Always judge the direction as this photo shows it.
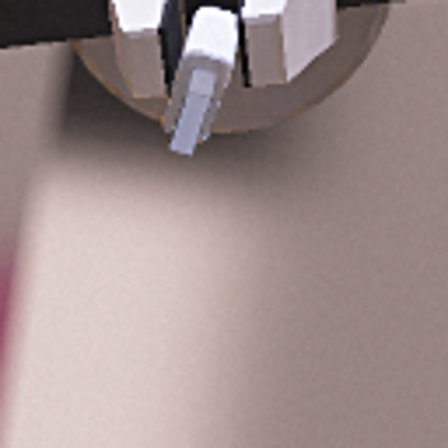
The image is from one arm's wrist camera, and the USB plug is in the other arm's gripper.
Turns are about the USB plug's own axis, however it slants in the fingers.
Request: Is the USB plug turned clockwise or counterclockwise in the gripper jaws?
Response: clockwise
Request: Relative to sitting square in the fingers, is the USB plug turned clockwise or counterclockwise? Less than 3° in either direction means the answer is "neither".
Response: clockwise
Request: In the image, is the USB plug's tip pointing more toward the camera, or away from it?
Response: toward
